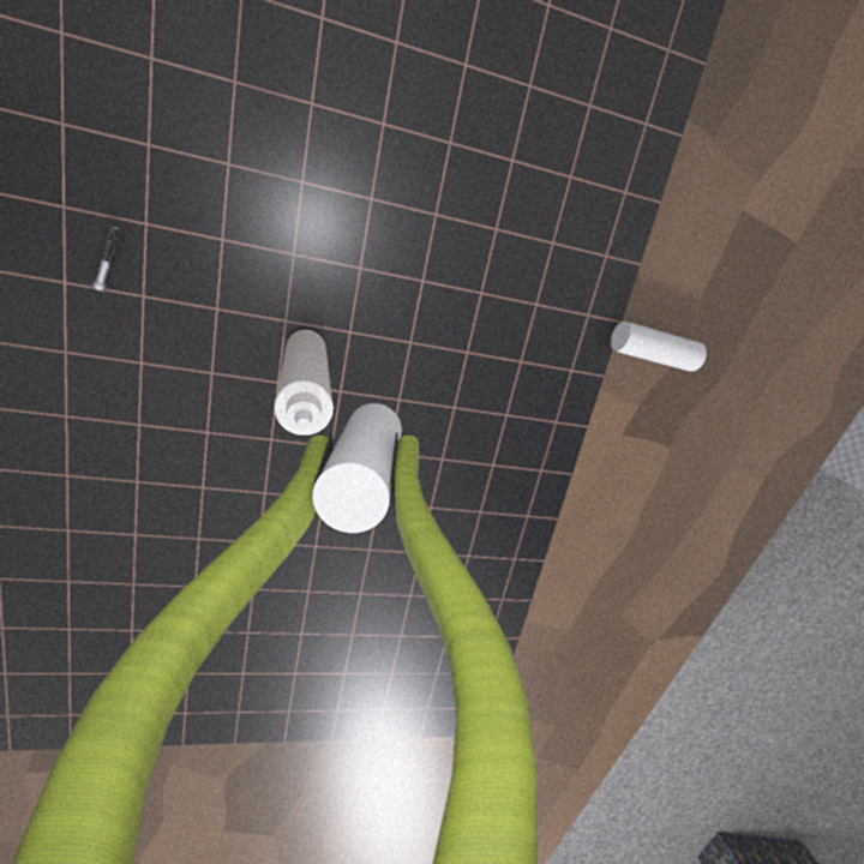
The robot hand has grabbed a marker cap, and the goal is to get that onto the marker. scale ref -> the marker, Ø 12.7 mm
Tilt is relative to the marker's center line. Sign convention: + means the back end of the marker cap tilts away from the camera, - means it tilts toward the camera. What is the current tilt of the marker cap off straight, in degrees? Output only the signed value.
-4.6
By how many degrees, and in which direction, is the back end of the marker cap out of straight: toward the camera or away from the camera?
4.6°, toward the camera
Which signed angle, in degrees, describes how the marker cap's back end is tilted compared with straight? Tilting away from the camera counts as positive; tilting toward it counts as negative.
-4.6°
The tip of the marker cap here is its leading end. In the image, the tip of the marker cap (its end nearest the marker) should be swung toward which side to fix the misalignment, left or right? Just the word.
left
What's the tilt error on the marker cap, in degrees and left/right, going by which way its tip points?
11.7° right
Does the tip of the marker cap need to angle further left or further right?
Further left
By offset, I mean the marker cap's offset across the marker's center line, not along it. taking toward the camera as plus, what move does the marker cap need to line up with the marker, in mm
+4.2 mm
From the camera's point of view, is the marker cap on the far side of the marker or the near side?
The far side
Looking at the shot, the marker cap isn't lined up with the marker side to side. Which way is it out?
Right
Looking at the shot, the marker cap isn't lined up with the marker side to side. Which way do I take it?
Left
